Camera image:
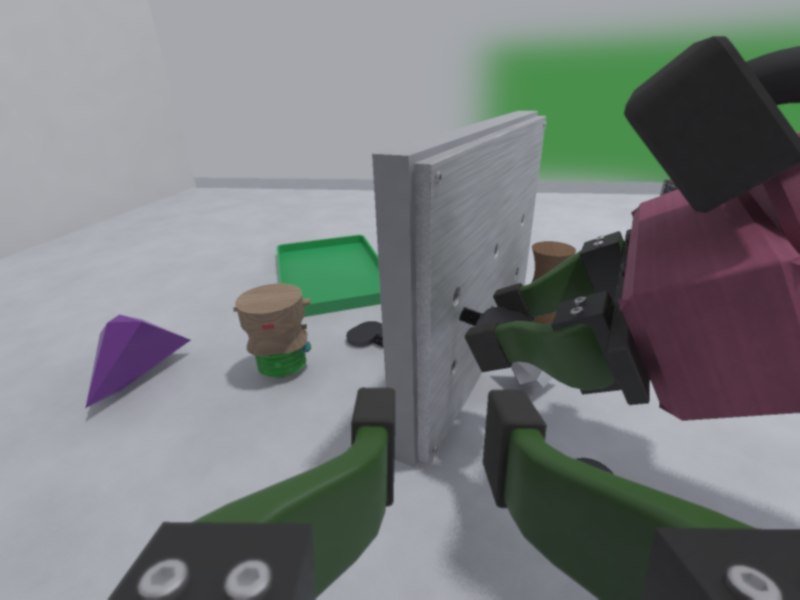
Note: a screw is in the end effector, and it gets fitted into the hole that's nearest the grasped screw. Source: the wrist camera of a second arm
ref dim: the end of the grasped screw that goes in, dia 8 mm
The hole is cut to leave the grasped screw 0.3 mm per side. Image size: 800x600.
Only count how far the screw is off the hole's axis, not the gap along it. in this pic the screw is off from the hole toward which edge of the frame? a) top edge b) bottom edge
b
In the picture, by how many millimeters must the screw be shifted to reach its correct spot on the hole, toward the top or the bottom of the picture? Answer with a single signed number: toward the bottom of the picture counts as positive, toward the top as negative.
-7.7 mm
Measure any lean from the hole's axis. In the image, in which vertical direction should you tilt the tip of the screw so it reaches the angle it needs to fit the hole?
Down
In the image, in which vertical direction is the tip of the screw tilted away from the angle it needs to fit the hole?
Up
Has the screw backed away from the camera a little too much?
Yes
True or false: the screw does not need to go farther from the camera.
True
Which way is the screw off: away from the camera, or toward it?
away
